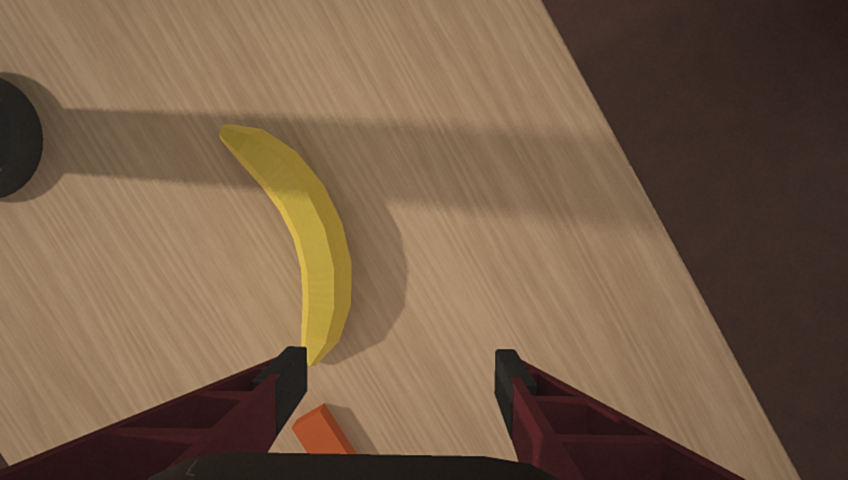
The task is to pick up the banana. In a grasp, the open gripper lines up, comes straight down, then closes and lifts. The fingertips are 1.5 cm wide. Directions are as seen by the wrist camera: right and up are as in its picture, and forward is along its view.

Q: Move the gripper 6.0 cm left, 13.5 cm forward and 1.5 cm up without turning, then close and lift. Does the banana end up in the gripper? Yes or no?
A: Yes

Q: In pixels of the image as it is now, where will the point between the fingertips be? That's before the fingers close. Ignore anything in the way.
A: (326, 289)

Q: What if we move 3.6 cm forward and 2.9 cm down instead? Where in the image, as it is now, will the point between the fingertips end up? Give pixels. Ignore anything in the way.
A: (405, 410)

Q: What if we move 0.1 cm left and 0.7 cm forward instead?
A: (400, 365)
